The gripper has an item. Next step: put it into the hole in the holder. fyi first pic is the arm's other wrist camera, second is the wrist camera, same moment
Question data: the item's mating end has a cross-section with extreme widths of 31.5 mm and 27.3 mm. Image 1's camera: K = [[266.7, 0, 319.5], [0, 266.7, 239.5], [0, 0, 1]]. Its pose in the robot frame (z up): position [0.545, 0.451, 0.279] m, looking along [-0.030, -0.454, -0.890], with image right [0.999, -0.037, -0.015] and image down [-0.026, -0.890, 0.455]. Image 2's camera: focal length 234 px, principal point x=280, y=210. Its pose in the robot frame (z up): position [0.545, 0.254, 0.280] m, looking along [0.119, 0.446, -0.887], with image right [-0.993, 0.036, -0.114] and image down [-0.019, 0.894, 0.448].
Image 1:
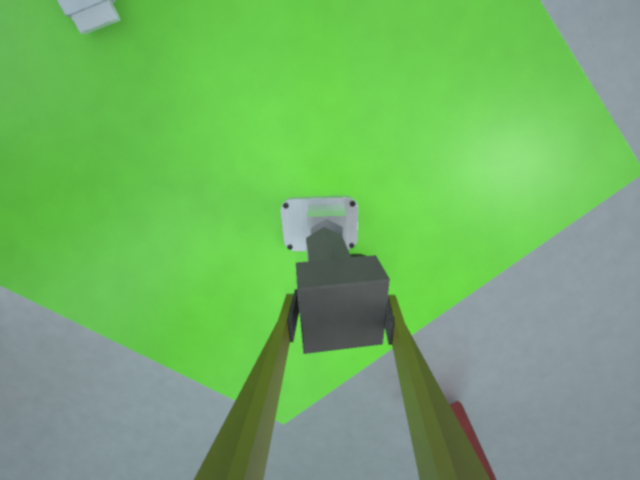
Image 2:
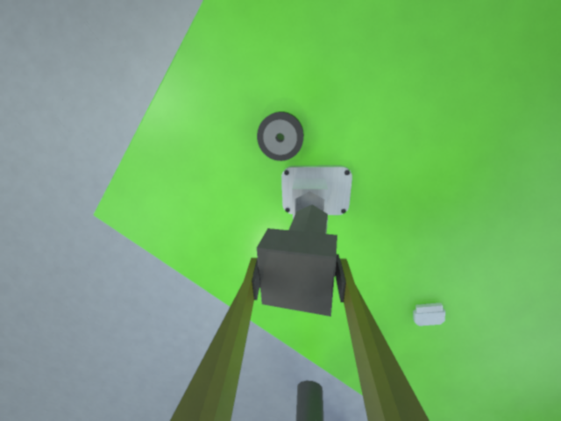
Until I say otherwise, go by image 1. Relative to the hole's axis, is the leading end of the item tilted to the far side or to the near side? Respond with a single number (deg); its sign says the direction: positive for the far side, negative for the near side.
-1
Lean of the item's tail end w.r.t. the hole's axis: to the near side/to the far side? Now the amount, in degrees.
1° to the far side
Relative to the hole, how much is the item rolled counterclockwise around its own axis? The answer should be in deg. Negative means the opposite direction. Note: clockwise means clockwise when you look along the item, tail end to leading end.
0
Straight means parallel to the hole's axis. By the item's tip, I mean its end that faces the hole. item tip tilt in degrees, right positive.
-7
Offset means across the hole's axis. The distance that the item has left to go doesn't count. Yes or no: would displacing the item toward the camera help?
No
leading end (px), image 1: x=324, y=245
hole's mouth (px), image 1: x=326, y=236
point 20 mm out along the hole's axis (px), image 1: x=327, y=247
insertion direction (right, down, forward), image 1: [0.02, -0.46, 0.89]
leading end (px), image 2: x=311, y=220
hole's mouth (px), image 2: x=309, y=207
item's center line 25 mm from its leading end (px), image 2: x=307, y=235
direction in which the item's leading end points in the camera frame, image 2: [0.24, -0.43, 0.87]
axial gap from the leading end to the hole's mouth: 21.5 mm
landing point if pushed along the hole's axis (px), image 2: x=311, y=209
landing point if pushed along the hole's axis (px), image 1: x=324, y=233
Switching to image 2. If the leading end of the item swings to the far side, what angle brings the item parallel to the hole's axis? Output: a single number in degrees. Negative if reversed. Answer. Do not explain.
-1
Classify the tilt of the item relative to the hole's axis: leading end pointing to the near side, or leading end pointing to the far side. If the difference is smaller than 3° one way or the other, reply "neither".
neither
